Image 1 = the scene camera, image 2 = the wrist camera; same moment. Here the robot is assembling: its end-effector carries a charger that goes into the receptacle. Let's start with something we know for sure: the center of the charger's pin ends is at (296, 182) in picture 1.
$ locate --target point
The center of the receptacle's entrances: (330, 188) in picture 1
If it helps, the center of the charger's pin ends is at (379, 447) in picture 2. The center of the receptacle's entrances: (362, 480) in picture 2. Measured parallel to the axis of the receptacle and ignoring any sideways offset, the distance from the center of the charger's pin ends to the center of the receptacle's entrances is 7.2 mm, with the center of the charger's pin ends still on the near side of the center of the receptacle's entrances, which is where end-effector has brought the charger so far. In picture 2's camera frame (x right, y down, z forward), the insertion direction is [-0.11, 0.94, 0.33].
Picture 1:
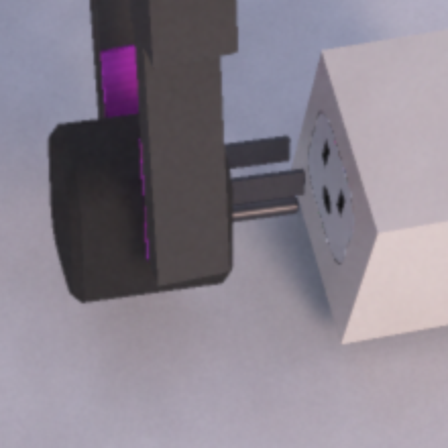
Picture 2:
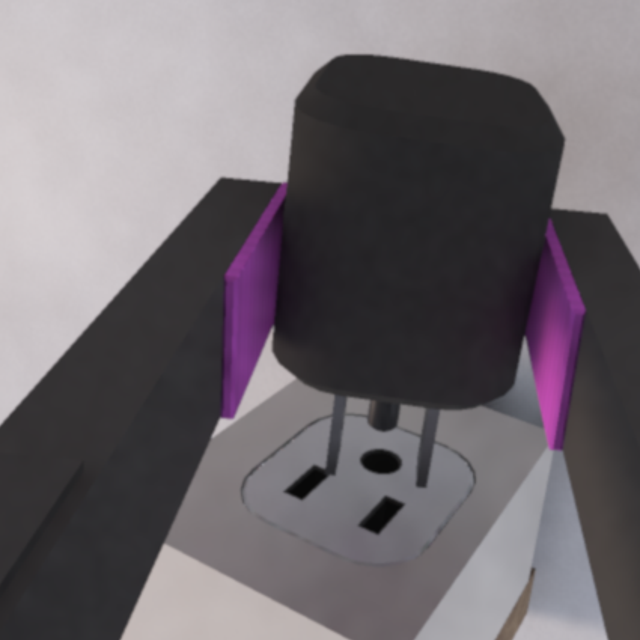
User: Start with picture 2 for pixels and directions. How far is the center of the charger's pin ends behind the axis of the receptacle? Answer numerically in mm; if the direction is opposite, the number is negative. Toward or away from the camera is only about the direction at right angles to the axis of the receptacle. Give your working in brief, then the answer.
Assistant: Picture 2: tip at (379, 447), receptacle at (362, 480)
Picture 1: tip at (296, 182), receptacle at (330, 188)
Let g be the gap along the axis, d the offset away from picture 2's camera, and s the offset to the right in picture 2
s ≈ 2.0 mm
In picture 2 it looks 4.8 mm out along the axis: 0.81 g + 0.59 d - 0.01 s = 4.8
In picture 1 it looks -2.5 mm across the axis (down is positive): 0.78 d - 0.62 s = -2.5
Solving: g = 7.1 mm, d = -1.6 mm
=> -1.6
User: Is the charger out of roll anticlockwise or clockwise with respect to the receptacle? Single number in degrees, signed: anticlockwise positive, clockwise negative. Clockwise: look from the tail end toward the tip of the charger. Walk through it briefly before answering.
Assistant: Across its tip, its midline runs from (331, 440) to (427, 454)
Matched to the receptacle, that would run from (338, 429) to (421, 466)
So it's rolled about 26° anticlockwise
=> +26
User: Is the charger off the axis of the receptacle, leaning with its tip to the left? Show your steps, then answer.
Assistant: Tip at (379, 447)
50 mm back along its center line: (428, 119)
If it were straight, that would be at (417, 116)
The difference has a component of 11.7 px to the right
At about 7.83 px/mm, that's 11.7 / 7.83 = 1.5 mm
Its tail end leans asin(1.5 / 50) = 2° that way, so its tip points to the left
=> yes
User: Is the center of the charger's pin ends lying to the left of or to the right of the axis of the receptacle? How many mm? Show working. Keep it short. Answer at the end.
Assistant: Tip at (379, 447), receptacle at (362, 480)
Gap along the axis ≈ 7.2 mm
Pushed straight in, it lands at (374, 488)
Its miss has a component of 13.3 px to the right
Scale that way ≈ 6.63 px/mm
Offset = 13.3 / 6.63 = 2.0 mm
=> right, 2.0 mm
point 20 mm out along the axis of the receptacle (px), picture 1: (244, 203)
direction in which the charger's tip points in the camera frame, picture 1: [0.99, -0.12, 0.10]
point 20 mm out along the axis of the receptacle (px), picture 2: (374, 364)
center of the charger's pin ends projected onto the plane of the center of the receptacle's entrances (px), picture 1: (327, 177)
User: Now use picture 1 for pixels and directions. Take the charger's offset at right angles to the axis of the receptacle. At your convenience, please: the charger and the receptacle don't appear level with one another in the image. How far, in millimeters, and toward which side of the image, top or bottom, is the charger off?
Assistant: Toward the top, 2.5 mm
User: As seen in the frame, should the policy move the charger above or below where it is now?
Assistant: Below
